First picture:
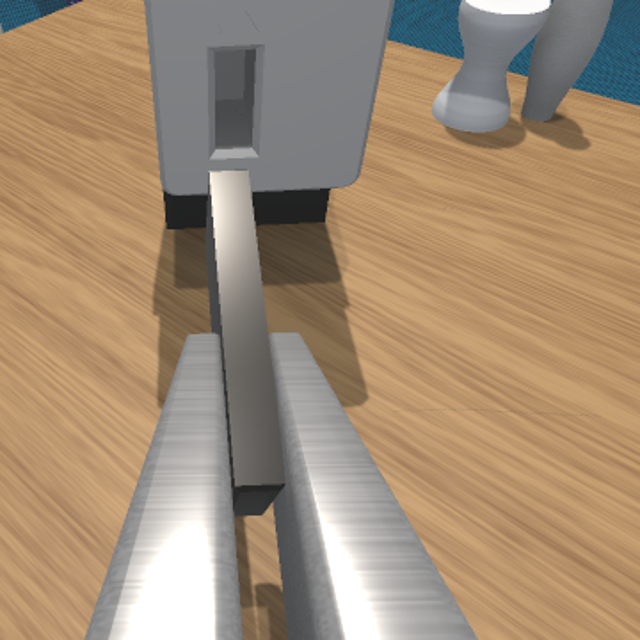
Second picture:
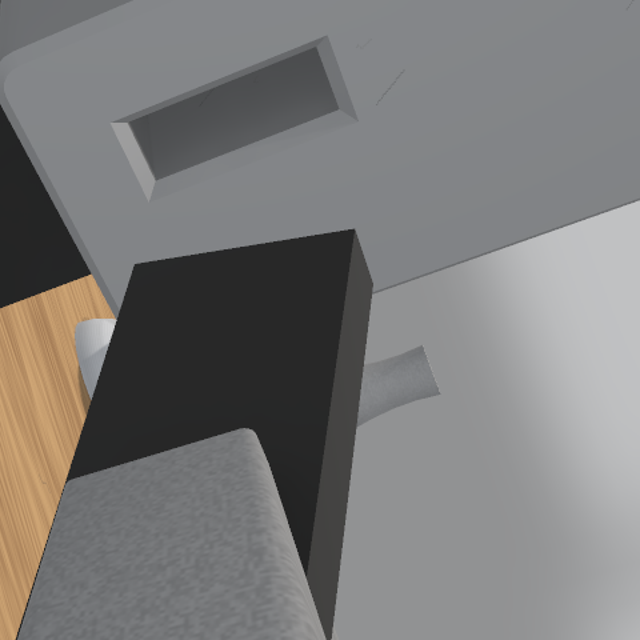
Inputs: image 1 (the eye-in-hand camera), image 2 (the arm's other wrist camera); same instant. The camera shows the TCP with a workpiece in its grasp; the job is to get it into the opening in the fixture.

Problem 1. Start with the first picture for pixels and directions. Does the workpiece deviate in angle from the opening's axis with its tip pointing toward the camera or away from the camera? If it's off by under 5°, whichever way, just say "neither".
Toward
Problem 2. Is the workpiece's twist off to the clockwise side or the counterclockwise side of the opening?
clockwise
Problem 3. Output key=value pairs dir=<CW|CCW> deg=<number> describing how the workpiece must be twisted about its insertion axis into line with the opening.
dir=CCW deg=2
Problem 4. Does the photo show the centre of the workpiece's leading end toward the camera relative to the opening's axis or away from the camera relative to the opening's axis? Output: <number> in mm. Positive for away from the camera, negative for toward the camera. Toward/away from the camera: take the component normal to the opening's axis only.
+0.1
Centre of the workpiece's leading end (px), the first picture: [224, 207]
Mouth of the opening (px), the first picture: [234, 106]
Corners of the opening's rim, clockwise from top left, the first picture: [214, 54], [256, 52], [252, 151], [215, 153]
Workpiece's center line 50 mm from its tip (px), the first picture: [245, 431]
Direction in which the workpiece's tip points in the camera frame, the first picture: [-0.04, -0.89, 0.46]
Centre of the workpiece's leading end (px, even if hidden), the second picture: [252, 268]
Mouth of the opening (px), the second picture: [234, 122]
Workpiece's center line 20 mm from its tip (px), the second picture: [224, 397]
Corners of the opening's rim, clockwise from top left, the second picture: [127, 128], [318, 52], [341, 115], [156, 187]
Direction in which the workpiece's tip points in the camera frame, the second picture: [0.23, -0.67, 0.70]
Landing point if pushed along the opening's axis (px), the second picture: [216, 92]
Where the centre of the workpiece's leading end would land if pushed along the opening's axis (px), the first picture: [215, 109]
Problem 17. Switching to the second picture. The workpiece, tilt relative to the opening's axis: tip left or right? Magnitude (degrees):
Right, 15°
